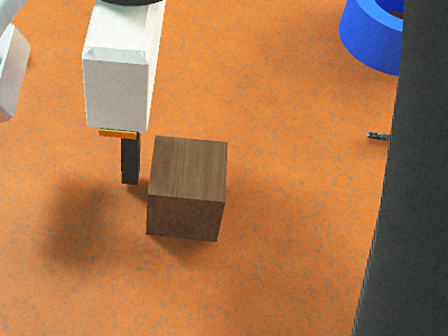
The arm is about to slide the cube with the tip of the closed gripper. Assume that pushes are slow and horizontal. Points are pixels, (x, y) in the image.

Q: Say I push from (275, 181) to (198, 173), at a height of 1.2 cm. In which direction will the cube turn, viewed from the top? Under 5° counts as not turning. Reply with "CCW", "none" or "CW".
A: CCW
